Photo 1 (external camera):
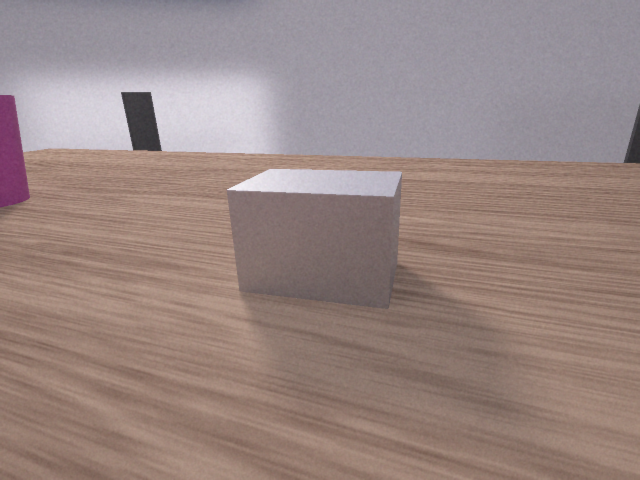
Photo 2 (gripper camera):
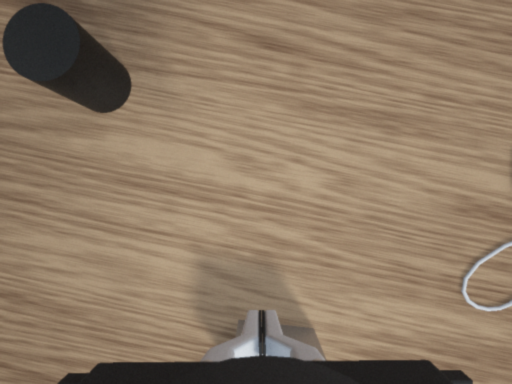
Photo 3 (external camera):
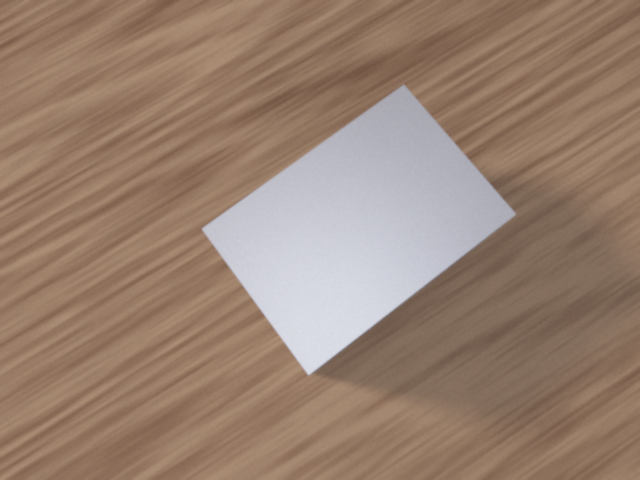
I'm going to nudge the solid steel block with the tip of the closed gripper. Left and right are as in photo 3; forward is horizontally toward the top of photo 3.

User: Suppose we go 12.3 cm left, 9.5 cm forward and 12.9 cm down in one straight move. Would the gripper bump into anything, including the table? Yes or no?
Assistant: Yes
